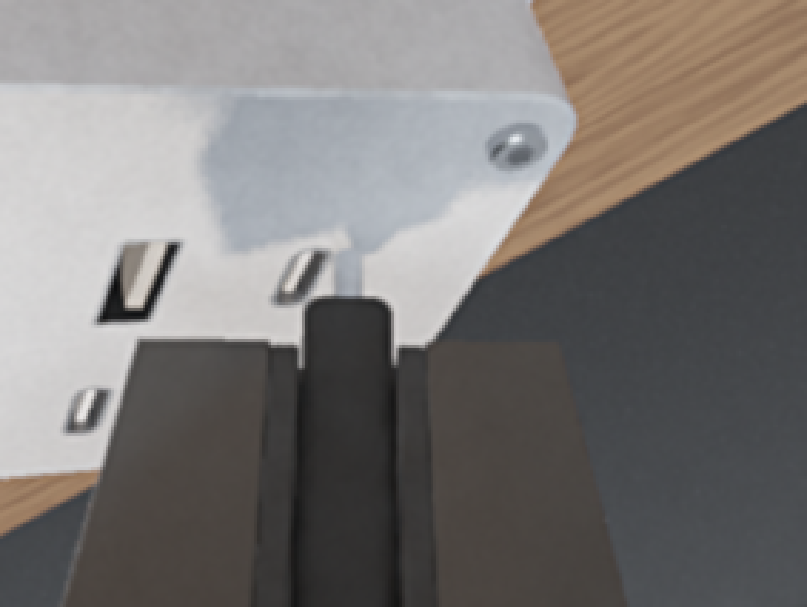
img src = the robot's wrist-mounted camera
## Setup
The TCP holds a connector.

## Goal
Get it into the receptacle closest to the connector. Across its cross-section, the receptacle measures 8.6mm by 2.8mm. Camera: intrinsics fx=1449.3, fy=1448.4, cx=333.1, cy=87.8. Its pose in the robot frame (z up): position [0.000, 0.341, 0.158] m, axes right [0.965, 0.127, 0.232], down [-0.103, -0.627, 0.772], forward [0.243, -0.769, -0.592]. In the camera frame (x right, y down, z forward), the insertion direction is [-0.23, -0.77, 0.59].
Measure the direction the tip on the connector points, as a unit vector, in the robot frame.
[0.27, -0.23, -0.93]

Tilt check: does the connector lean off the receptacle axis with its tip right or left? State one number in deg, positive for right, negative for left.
12

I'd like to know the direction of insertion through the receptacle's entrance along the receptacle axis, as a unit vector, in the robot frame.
[0.00, 0.00, -1.00]

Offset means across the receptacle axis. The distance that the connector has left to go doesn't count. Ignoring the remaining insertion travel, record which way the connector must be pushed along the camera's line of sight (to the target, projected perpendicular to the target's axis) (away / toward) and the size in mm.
Away, 3.3 mm

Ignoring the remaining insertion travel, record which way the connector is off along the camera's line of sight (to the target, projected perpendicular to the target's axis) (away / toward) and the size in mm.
Toward, 3.3 mm

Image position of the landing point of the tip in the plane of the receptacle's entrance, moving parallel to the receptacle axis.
(338, 247)

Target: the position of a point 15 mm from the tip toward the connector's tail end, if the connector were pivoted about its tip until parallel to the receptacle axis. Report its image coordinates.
(395, 451)

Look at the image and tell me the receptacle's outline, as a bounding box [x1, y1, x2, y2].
[275, 250, 326, 304]

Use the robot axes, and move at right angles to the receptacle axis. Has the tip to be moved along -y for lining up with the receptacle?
Yes

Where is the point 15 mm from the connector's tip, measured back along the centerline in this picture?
(346, 427)

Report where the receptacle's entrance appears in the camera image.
(300, 278)

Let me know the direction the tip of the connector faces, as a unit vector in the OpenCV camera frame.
[0.02, -0.60, 0.80]

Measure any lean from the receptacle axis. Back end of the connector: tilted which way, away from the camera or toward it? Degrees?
Toward the camera, 17°

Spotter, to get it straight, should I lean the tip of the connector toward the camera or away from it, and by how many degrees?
Toward the camera, 17°

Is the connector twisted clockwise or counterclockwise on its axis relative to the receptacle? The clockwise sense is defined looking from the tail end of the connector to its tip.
Counterclockwise

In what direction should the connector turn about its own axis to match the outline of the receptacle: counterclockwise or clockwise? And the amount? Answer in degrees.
17 degrees clockwise

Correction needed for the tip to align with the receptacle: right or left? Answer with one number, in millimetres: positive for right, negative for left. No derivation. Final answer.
-3.7

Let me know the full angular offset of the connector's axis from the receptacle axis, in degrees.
21
